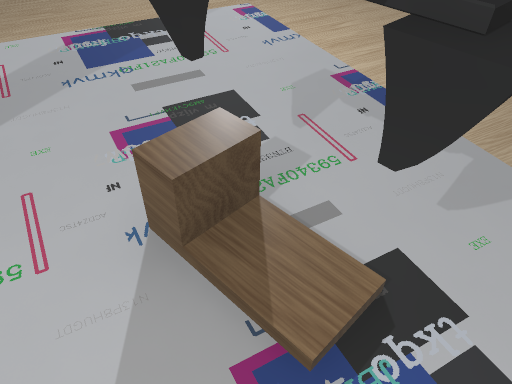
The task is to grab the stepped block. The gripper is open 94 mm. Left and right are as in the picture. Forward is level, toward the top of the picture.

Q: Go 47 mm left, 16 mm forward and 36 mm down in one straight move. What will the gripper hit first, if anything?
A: Nothing
